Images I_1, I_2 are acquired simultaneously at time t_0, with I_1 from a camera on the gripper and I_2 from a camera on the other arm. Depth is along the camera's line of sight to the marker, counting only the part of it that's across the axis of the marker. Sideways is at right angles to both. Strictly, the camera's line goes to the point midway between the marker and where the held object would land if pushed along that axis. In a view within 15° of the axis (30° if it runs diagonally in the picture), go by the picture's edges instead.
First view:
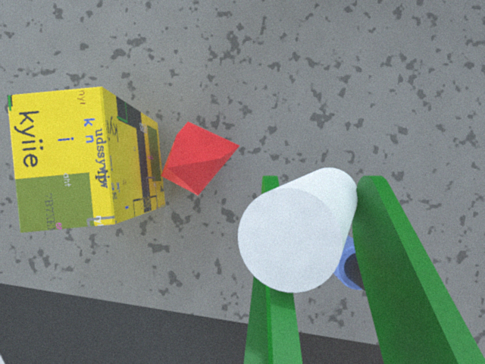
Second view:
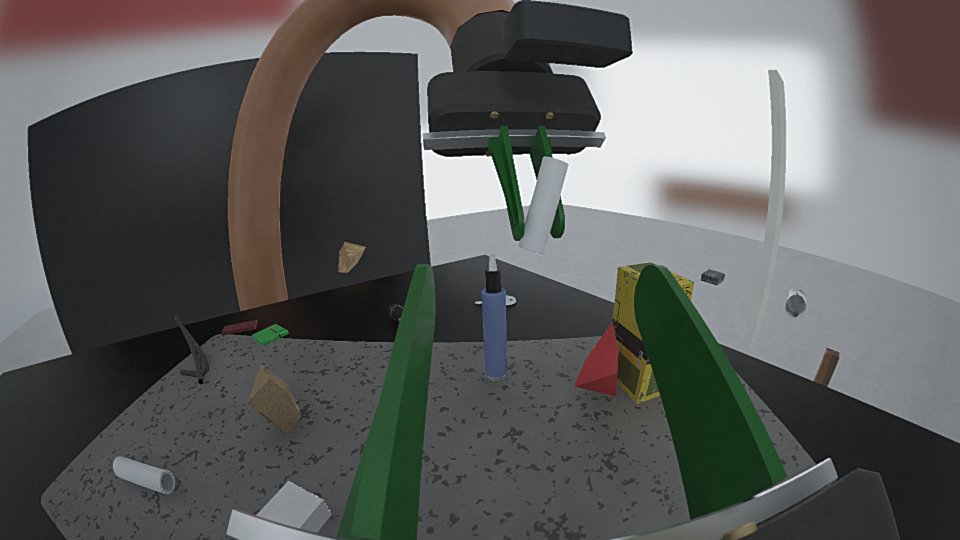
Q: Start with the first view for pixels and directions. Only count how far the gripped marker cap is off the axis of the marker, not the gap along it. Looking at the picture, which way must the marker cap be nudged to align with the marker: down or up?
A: Down
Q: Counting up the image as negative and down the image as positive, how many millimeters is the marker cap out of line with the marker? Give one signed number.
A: -14 mm
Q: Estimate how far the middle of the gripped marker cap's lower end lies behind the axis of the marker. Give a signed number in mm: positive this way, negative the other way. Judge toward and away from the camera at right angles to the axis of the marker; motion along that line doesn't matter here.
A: -28
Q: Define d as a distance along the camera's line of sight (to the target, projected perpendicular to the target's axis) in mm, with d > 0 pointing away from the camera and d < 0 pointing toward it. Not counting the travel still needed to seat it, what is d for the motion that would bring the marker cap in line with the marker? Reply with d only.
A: 28
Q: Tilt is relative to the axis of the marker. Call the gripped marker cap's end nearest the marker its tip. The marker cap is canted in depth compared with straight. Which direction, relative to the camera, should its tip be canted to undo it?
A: Toward the camera
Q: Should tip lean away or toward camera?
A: toward
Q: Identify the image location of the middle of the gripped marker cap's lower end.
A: x=329, y=195
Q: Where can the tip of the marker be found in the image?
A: x=384, y=286
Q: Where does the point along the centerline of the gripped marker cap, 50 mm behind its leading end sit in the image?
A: x=288, y=240
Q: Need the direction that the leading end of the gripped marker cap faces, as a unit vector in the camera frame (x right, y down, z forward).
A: [0.32, -0.09, 0.94]
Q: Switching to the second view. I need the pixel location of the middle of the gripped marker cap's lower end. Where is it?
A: x=530, y=249
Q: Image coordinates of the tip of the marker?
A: x=492, y=255
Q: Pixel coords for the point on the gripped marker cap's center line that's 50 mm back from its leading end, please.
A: x=555, y=161
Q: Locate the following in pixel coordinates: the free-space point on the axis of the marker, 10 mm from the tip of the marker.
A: x=491, y=239
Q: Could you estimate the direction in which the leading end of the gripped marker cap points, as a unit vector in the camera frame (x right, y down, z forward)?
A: [-0.26, 0.95, 0.19]
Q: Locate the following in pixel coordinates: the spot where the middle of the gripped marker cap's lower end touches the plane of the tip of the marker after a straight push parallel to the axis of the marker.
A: x=531, y=265
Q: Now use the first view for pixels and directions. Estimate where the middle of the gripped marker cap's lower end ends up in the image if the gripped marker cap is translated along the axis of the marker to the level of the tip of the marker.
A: x=322, y=194
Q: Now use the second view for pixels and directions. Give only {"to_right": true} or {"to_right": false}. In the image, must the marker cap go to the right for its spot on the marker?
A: {"to_right": false}
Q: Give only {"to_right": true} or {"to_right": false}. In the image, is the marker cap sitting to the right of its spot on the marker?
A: {"to_right": true}
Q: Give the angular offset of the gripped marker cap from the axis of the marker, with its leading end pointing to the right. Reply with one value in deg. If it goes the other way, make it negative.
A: -17
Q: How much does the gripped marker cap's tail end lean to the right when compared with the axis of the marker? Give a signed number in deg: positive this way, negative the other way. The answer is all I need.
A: 17
